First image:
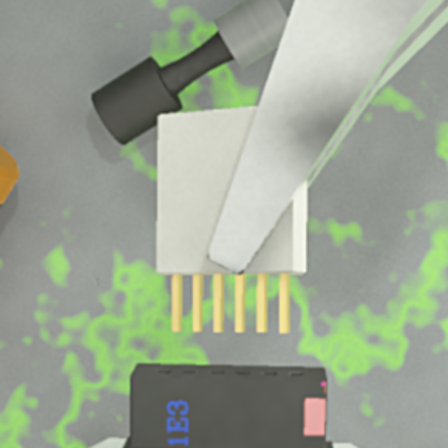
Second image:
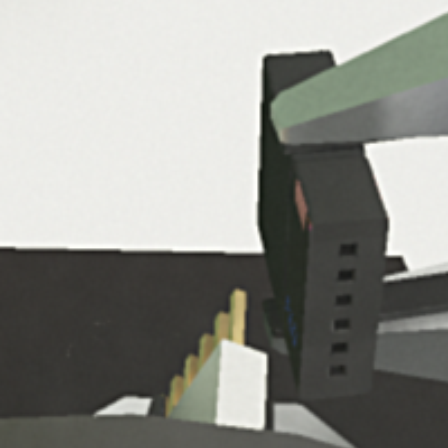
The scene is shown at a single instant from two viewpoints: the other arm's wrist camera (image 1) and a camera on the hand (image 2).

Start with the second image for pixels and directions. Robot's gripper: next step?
Swing the gripped pin connector's back end 11° right, pivoting on its tip. Twist it 25° counterclockwise, as seen from its back end. Move the gripped pin connector 14.8 mm right and 2.2 mm away from the camera. Then guide it straight in.
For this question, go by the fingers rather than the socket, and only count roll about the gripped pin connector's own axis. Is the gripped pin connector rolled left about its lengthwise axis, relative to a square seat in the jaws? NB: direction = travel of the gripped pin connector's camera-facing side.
no
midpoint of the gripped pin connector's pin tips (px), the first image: x=229, y=331
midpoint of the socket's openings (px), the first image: x=229, y=372
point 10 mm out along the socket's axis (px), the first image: x=230, y=297
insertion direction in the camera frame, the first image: [-0.02, 0.98, 0.20]
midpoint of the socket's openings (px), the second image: x=342, y=313
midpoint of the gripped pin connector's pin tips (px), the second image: x=200, y=348
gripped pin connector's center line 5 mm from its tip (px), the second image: x=197, y=386
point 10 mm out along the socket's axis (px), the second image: x=363, y=386
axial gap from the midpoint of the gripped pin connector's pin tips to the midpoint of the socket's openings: 2.2 mm
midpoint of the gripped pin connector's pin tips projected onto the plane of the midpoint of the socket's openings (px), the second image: x=197, y=333
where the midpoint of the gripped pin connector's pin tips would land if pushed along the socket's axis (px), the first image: x=229, y=346
